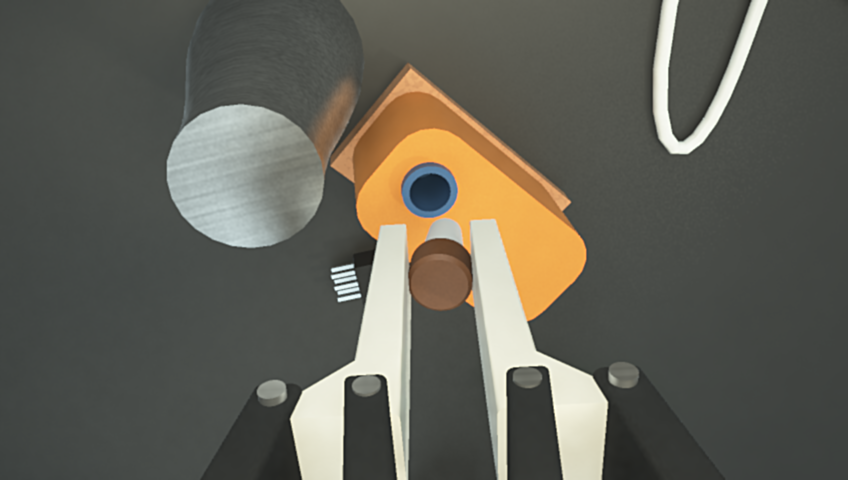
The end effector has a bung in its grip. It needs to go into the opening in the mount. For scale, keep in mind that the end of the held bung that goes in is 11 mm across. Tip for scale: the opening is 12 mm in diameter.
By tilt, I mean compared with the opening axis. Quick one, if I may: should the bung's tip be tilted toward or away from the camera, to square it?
Toward
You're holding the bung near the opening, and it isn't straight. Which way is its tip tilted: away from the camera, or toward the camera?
away
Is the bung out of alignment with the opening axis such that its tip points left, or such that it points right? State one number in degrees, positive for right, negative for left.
11
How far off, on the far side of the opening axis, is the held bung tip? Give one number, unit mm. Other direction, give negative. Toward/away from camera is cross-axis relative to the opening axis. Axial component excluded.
4.8
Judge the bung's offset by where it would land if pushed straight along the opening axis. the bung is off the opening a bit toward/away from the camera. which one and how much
away, 4.8 mm
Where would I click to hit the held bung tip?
x=445, y=233
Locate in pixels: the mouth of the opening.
x=430, y=192
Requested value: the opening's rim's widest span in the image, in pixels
42
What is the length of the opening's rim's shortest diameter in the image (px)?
38
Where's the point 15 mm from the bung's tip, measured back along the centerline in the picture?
x=442, y=259
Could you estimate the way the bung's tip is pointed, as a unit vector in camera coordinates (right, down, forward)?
[0.08, -0.45, 0.89]
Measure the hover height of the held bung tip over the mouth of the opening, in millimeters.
17.1
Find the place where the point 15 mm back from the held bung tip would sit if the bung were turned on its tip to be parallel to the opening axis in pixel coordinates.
x=454, y=259
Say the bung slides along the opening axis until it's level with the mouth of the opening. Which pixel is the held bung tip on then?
x=436, y=206
